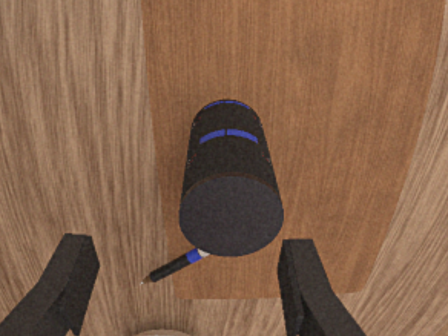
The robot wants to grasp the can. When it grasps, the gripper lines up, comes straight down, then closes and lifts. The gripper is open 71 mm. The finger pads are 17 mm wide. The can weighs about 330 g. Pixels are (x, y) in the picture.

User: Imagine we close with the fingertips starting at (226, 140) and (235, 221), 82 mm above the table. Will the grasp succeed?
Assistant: Yes
